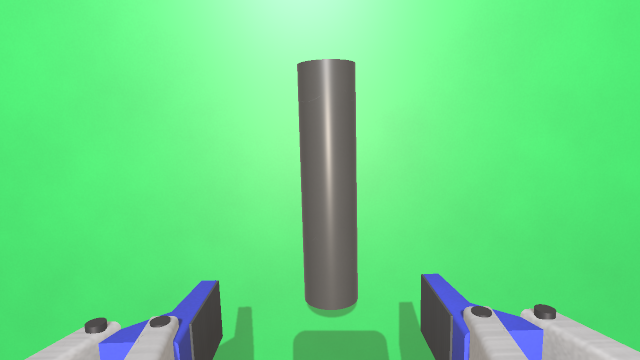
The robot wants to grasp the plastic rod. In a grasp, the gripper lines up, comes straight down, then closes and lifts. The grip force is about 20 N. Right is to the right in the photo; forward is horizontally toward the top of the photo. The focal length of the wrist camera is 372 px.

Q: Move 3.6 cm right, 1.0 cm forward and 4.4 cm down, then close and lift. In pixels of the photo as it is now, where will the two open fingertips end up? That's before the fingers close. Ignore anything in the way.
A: (329, 237) and (475, 233)

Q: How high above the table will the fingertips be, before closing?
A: 1.0 cm

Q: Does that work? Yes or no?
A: No

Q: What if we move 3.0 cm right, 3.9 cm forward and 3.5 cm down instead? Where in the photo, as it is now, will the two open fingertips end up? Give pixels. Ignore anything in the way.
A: (315, 173) and (475, 169)

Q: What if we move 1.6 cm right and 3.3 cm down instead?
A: (280, 268) and (436, 263)
